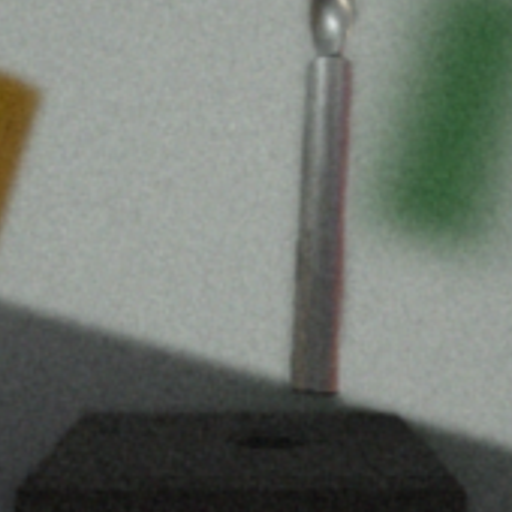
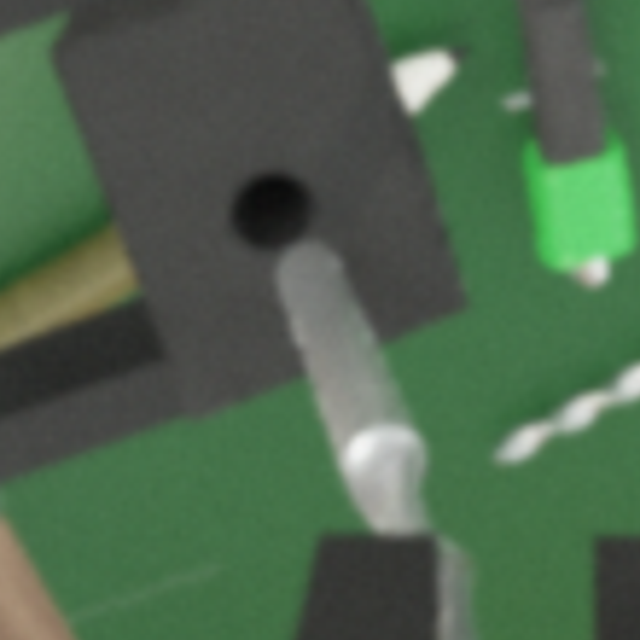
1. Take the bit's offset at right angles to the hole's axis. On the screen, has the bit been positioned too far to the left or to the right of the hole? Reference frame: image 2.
It has been positioned too far to the right.
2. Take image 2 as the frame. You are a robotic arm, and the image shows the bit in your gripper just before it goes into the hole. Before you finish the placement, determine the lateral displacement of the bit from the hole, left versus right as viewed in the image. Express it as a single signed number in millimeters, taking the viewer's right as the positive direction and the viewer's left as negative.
+2.6 mm
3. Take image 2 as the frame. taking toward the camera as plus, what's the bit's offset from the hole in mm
-3.5 mm
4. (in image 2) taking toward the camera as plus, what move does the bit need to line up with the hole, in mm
+3.5 mm
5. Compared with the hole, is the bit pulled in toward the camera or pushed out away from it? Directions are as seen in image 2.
Pushed out
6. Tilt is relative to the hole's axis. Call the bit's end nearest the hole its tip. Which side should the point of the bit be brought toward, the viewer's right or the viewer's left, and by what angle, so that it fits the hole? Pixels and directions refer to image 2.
The viewer's right, 8°
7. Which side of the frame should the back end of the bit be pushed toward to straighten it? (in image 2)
Left
